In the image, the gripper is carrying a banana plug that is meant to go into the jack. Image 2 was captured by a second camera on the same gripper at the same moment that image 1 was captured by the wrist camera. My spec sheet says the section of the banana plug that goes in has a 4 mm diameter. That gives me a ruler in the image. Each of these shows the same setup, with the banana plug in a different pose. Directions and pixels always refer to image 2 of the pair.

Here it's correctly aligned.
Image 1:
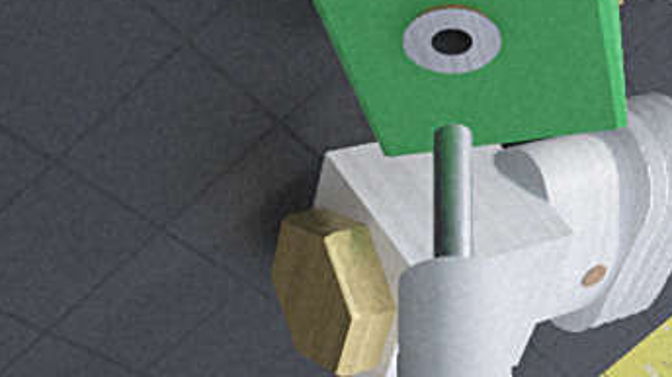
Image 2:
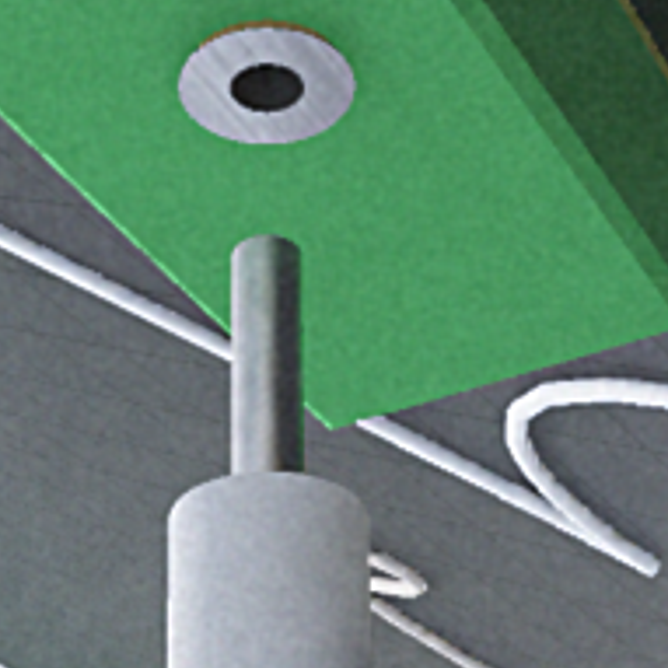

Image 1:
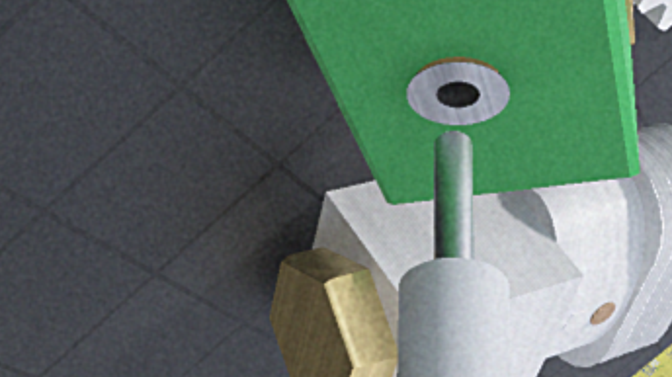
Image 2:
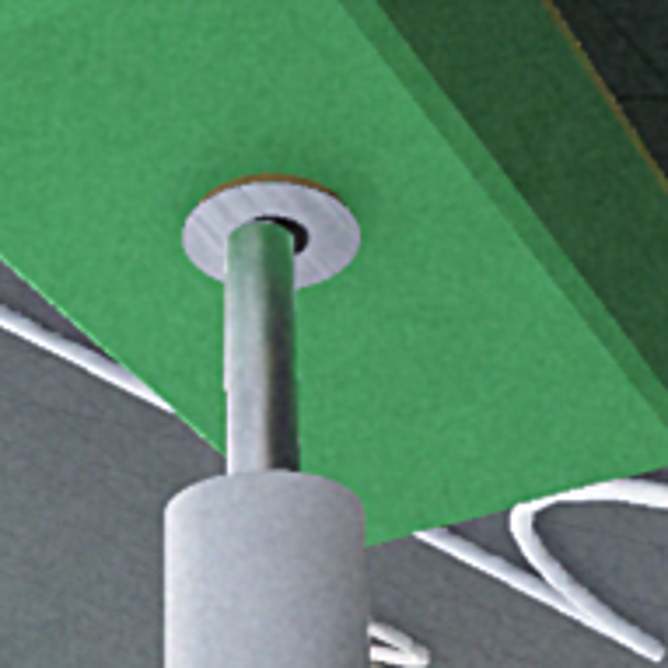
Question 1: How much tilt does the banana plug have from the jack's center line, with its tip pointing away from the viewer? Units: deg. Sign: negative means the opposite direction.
-3
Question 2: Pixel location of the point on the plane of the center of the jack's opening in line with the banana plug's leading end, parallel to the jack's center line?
[259, 195]

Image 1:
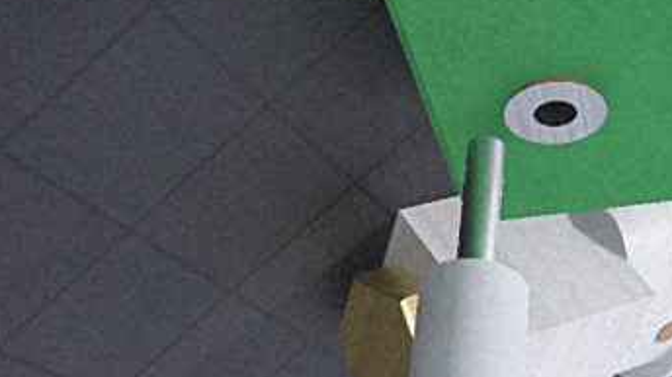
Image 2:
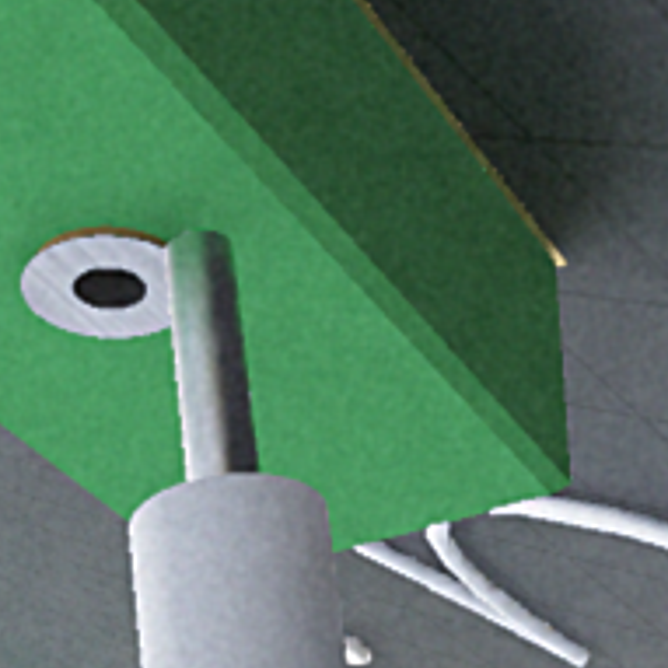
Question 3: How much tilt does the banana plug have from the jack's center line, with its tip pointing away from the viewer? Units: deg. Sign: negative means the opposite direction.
-2
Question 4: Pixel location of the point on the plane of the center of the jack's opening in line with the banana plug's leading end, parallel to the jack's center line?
[198, 228]

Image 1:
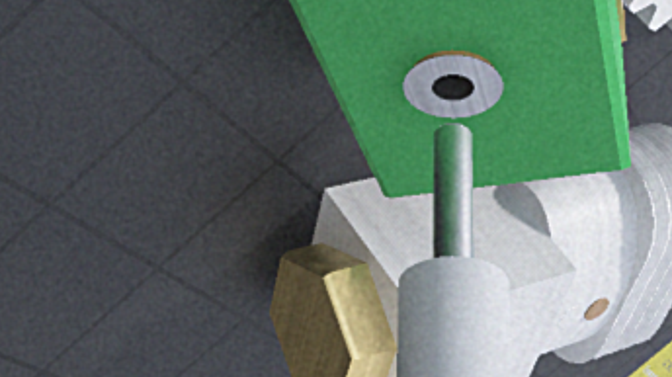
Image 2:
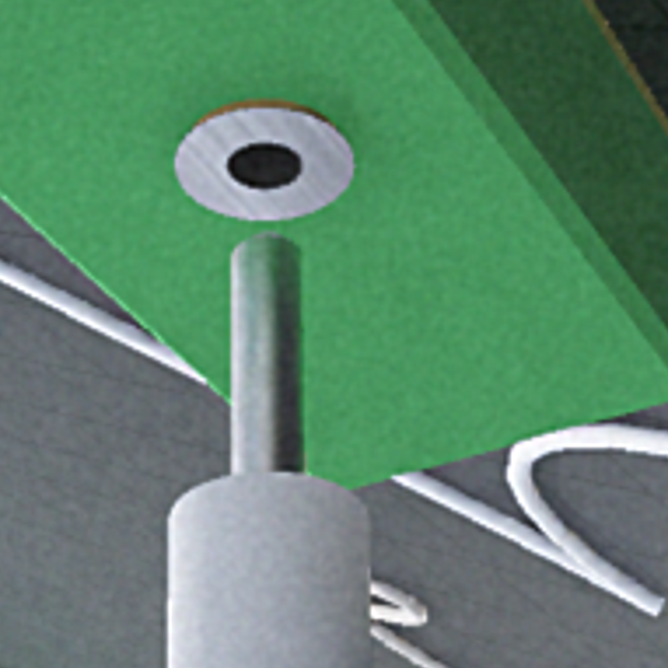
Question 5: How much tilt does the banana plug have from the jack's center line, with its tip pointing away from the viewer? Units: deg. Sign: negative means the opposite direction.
0
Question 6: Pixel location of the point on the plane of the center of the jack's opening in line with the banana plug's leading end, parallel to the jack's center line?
[267, 167]

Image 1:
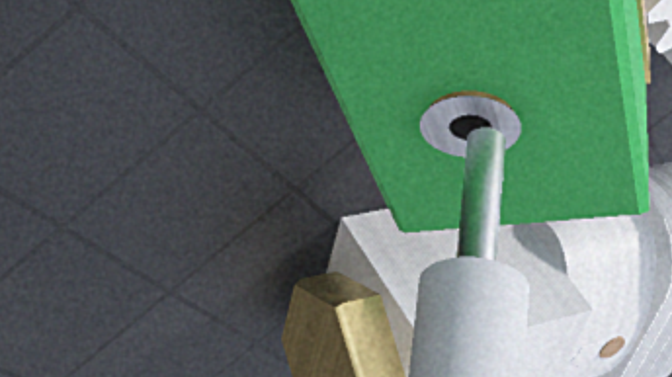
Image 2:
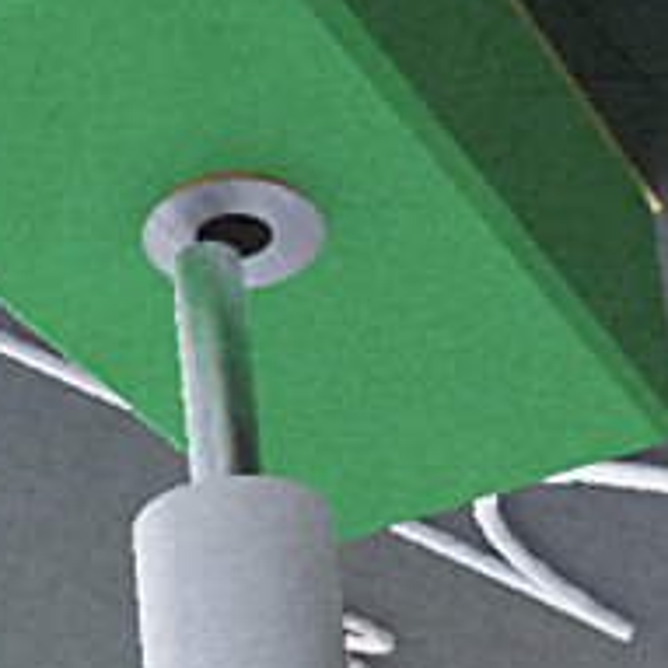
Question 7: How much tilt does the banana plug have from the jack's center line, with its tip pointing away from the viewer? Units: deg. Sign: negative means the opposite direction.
0
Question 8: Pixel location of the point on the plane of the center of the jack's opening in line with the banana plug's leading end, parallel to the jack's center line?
[205, 242]
